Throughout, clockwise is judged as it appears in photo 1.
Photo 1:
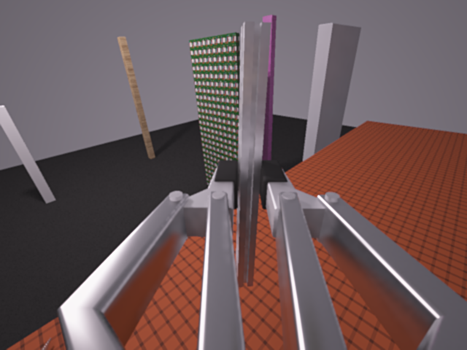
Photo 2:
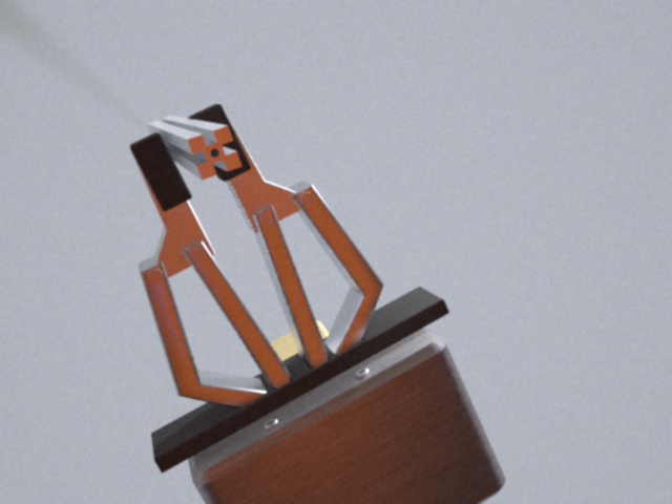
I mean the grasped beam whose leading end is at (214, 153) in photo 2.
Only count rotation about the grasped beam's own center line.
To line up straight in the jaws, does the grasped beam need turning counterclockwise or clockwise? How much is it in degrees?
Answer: Clockwise, 7.0 deg
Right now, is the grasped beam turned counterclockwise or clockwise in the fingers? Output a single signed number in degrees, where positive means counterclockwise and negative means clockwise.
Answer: 7.0
